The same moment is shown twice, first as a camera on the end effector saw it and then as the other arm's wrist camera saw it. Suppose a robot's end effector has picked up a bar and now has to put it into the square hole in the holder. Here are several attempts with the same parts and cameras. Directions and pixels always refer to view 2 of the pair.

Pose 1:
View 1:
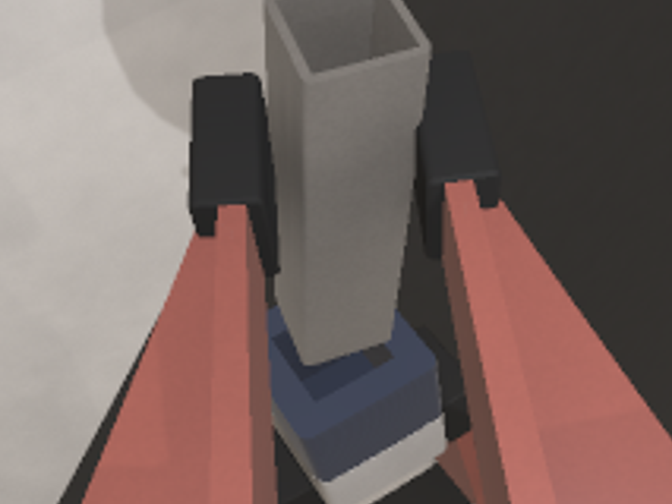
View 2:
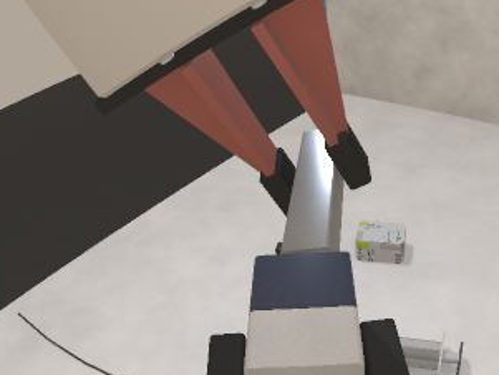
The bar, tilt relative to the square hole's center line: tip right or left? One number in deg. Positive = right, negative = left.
-6
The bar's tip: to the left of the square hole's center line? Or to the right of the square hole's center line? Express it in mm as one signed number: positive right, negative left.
1.6
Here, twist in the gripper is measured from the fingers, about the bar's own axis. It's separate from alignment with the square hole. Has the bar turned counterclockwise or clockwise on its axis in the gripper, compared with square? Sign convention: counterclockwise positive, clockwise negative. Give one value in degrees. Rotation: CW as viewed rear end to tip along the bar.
17
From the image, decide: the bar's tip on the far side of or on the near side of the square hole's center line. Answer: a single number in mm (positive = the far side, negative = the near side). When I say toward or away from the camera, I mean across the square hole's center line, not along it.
-0.1
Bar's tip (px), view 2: (309, 266)
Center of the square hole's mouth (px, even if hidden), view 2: (304, 288)
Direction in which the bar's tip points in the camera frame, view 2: [-0.08, 0.62, -0.78]

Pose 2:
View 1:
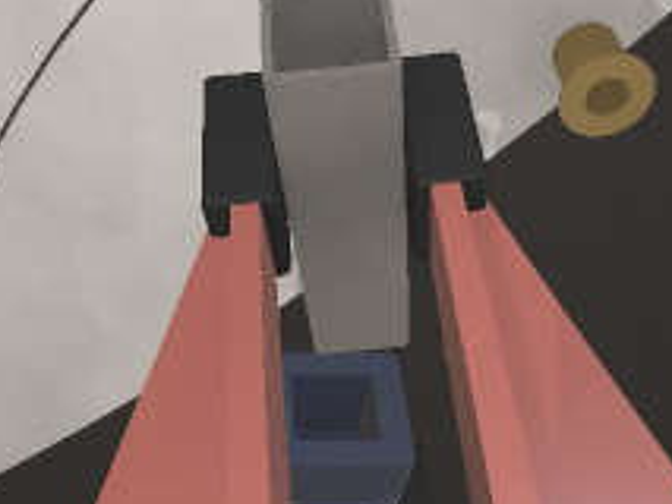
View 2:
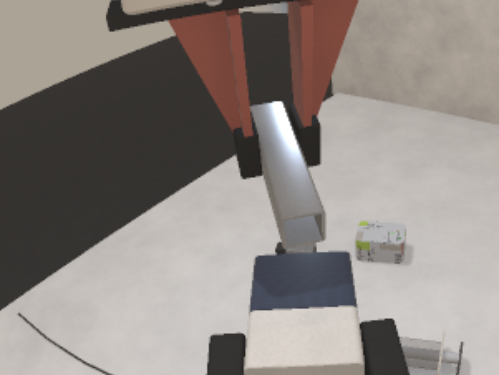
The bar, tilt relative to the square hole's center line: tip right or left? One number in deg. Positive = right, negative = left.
13
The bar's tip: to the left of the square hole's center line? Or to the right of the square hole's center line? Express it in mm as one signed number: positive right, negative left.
0.0
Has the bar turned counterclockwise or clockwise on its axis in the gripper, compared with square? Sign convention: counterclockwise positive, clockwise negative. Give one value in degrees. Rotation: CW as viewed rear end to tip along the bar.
0
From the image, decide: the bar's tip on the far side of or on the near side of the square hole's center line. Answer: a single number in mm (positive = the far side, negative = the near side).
0.1
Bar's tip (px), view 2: (303, 230)
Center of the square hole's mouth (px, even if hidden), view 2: (304, 288)
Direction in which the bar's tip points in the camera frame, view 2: [0.25, 0.67, -0.70]

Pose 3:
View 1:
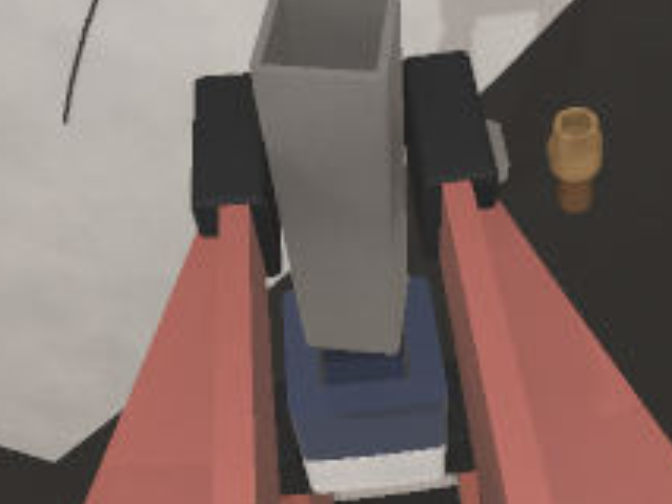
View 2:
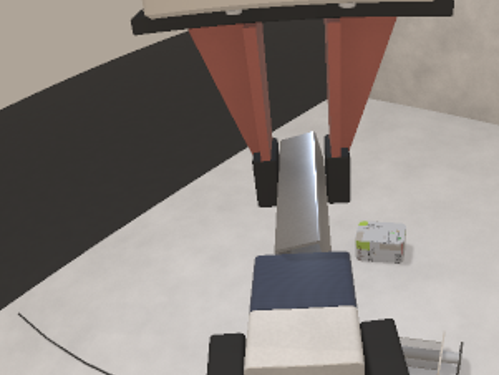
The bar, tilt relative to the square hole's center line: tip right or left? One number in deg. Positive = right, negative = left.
0
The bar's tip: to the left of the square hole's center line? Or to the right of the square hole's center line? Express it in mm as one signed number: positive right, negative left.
0.0
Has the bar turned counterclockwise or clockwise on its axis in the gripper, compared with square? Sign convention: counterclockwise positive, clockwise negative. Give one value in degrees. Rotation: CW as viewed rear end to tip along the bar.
-13
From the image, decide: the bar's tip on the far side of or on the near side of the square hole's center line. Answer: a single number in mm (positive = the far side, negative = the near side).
0.0
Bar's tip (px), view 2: (304, 263)
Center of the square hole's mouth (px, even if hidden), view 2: (304, 288)
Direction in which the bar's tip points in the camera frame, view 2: [0.03, 0.58, -0.82]

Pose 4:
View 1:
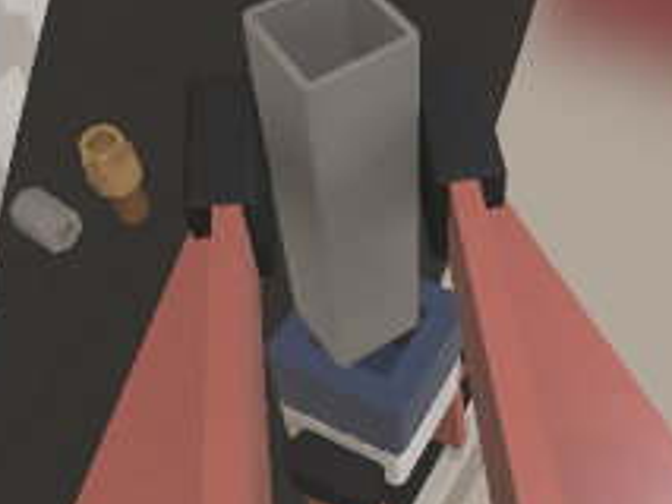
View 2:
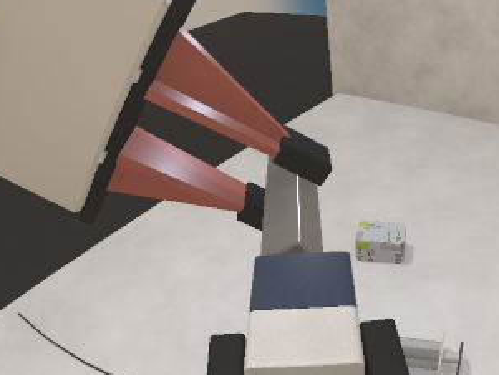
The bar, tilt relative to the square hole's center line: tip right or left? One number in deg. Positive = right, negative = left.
1
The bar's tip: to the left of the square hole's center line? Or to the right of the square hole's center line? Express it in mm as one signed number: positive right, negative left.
-3.5
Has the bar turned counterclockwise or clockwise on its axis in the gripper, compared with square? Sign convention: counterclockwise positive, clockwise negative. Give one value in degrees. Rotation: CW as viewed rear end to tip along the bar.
27
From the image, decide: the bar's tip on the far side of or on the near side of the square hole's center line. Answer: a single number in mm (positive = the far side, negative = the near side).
0.3
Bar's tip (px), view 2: (292, 266)
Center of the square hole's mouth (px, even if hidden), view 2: (304, 288)
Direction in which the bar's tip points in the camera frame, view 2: [0.04, 0.53, -0.85]
